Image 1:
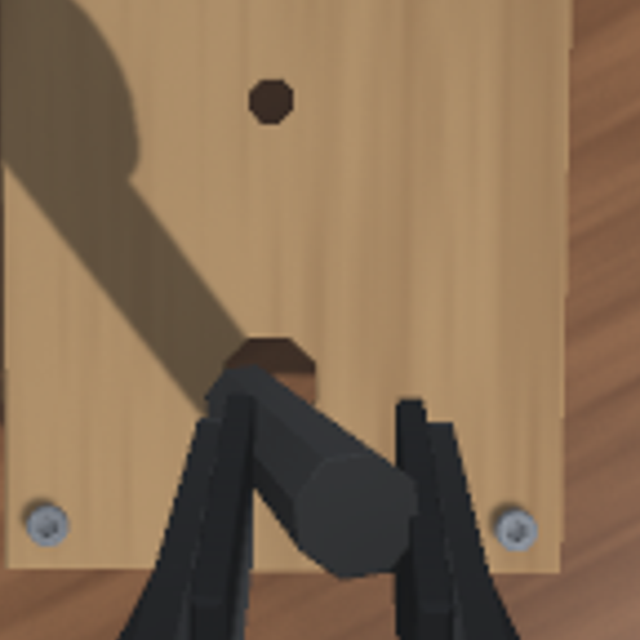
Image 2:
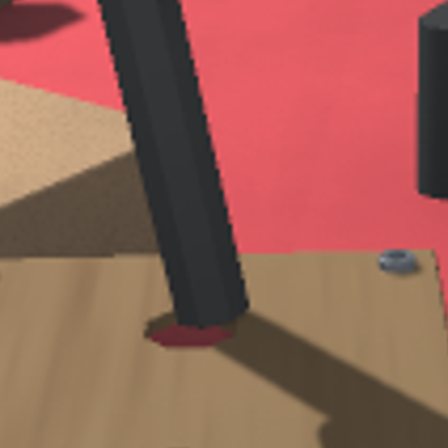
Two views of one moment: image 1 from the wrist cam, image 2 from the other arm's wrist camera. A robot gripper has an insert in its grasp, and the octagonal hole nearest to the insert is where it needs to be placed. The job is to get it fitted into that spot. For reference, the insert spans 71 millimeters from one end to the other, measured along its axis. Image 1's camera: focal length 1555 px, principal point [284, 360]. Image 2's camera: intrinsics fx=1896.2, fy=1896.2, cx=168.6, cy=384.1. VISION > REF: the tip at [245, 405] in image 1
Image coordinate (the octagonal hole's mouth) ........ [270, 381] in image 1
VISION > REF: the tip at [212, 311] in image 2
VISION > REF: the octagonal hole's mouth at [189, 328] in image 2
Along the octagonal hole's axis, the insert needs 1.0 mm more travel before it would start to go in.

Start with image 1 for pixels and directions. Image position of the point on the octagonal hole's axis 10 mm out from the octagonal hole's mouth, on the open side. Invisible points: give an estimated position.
[266, 390]

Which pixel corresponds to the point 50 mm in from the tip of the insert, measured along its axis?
[313, 472]

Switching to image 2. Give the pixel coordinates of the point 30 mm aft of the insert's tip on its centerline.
[159, 88]

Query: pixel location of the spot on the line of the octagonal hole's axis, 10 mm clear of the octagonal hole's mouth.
[186, 255]

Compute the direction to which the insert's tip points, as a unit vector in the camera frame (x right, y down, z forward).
[0.22, 0.87, 0.44]

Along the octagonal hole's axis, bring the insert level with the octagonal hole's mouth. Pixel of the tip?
[213, 318]

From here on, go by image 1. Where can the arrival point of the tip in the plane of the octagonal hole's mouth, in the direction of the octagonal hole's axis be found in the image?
[246, 404]

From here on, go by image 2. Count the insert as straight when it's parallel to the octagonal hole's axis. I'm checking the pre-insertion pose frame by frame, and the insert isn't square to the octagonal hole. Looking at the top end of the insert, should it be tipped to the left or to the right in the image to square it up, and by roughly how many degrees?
To the right, about 10°

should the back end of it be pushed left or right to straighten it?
right

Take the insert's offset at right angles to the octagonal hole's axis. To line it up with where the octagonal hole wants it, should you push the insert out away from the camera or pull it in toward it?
Pull in

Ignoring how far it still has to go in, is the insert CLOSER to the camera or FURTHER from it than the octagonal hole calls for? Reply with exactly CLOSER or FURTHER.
FURTHER

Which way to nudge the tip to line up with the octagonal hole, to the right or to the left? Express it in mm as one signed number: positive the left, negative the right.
3.0

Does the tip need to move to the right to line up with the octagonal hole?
No

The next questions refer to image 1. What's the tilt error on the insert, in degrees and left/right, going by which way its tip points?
10° left

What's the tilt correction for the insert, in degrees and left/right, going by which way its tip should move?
10° right

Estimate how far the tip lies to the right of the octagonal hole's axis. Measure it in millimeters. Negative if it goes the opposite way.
-2.9
